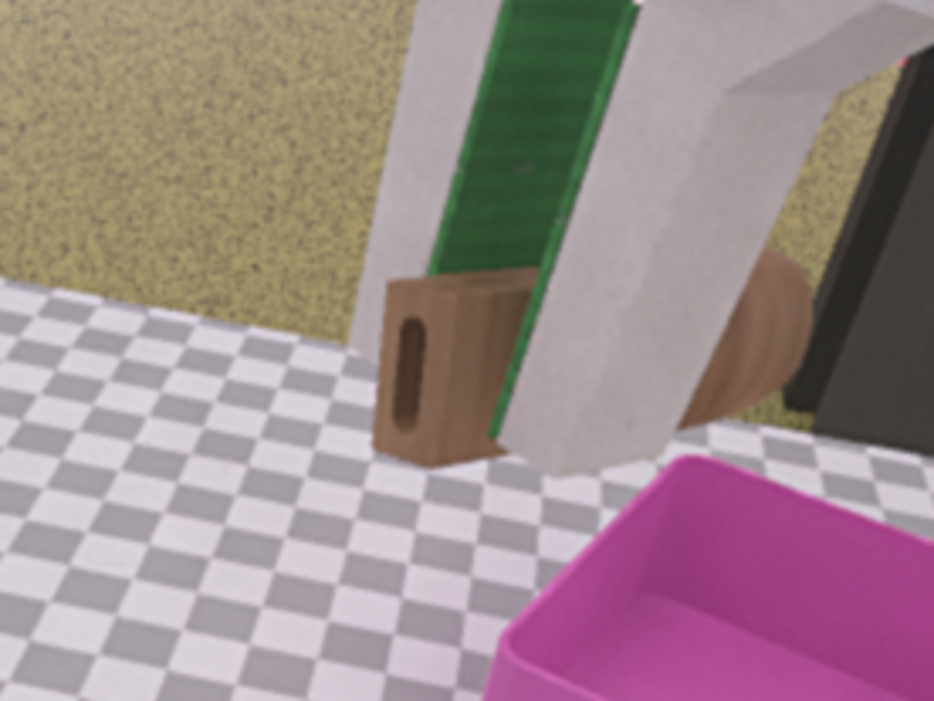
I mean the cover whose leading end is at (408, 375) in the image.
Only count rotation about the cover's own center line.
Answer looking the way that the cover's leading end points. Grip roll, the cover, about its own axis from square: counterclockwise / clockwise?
Clockwise

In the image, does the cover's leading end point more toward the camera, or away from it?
Toward

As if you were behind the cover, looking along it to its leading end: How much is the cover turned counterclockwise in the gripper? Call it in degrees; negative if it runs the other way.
-14

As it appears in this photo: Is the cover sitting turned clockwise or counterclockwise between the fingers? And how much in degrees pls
Counterclockwise, 14 degrees
